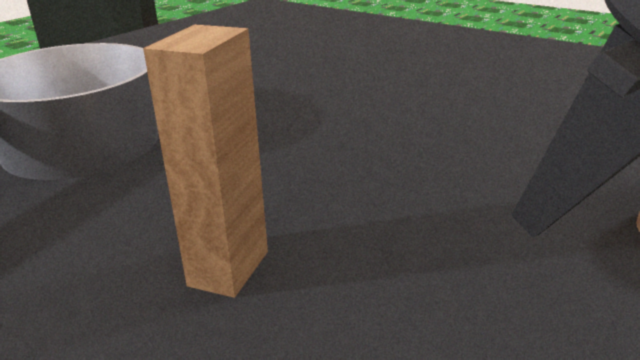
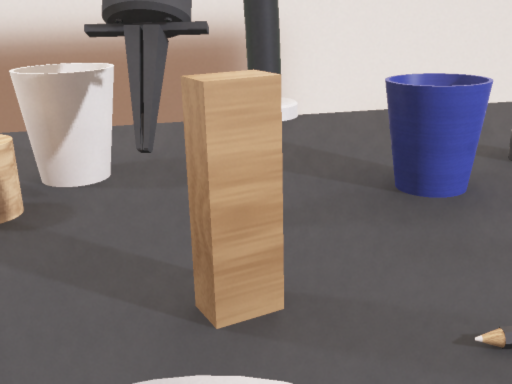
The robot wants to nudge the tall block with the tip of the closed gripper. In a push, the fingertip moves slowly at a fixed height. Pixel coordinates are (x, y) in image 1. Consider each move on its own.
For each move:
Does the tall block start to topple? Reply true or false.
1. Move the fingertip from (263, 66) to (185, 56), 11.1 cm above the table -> true
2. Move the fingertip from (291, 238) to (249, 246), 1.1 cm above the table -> false
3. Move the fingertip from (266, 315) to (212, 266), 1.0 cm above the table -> false
